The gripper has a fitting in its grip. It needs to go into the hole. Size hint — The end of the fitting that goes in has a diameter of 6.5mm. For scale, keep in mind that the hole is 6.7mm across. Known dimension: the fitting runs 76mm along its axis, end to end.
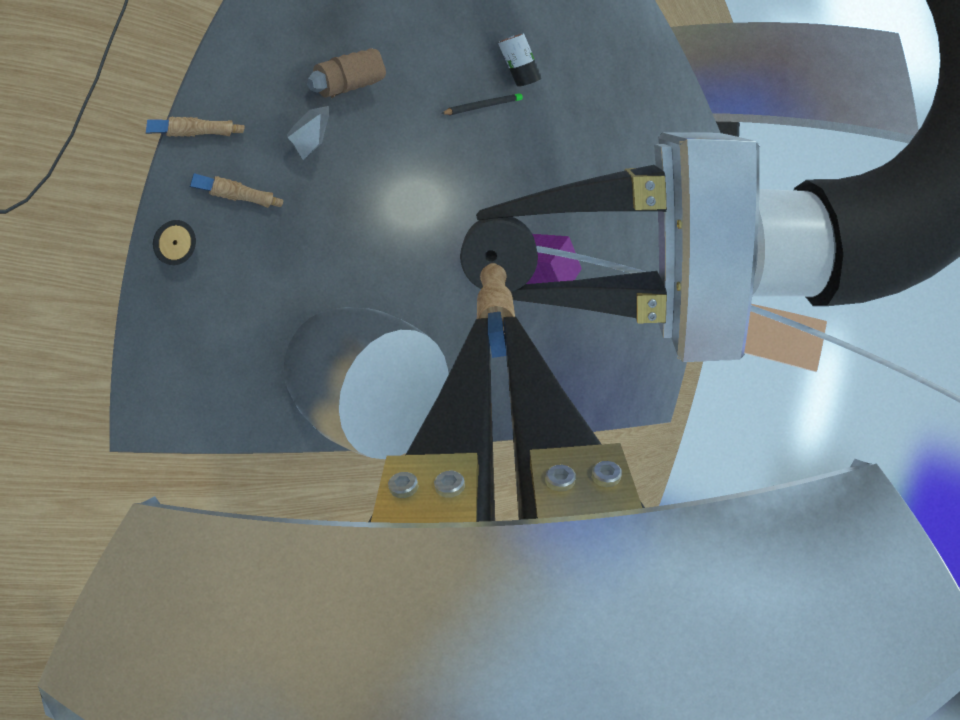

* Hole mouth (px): (490,256)
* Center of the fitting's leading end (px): (492,269)
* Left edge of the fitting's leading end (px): (486,268)
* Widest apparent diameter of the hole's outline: 12 px
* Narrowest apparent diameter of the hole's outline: 11 px
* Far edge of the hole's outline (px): (490,261)
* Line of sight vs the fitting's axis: 19°
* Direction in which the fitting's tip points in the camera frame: [0.01, -0.53, 0.85]
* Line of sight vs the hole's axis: 18°
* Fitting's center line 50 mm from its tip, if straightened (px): (489,312)
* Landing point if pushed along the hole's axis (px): (494,252)

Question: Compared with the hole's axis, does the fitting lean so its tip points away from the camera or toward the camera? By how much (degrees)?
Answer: 0°

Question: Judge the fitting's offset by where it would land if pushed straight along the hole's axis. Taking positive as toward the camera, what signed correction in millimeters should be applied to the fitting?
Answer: -2.4 mm

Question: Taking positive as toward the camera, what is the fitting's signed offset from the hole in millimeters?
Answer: +2.4 mm

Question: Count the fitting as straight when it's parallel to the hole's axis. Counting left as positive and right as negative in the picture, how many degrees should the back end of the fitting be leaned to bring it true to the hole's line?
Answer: 3°

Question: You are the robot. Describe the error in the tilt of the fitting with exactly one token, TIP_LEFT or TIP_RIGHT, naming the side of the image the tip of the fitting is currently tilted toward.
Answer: TIP_LEFT
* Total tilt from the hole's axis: 3°
